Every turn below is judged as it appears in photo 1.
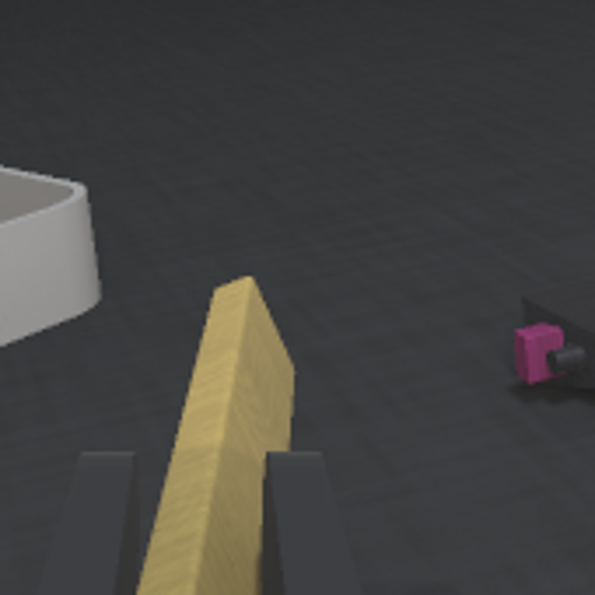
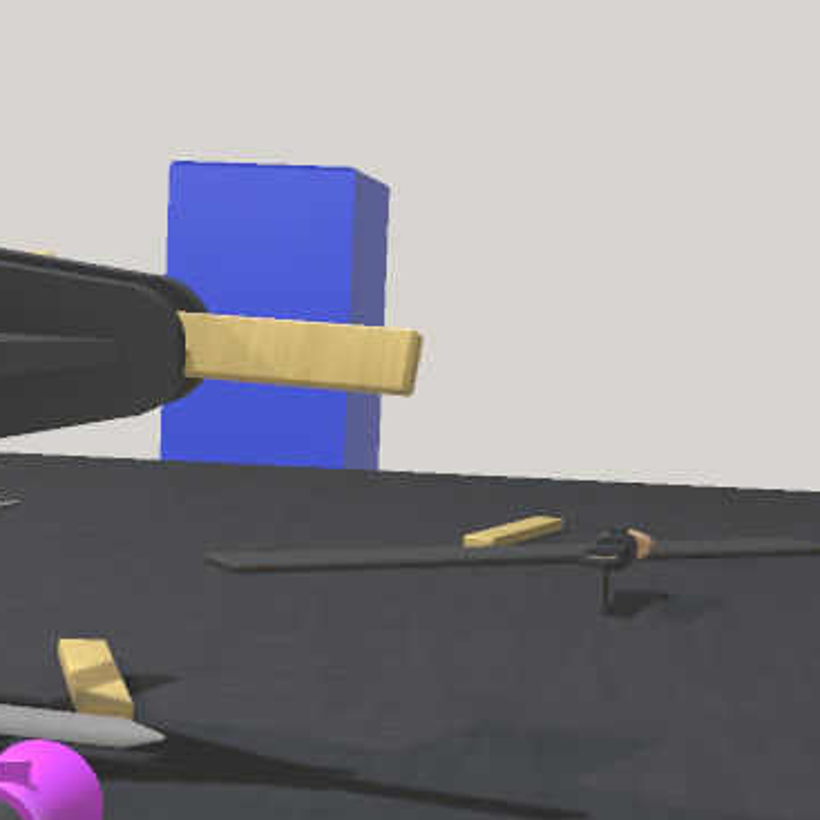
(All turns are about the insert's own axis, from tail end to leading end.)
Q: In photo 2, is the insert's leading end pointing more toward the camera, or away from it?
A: toward

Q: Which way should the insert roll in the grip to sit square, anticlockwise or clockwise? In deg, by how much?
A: clockwise, 25°

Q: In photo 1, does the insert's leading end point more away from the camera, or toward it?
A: away
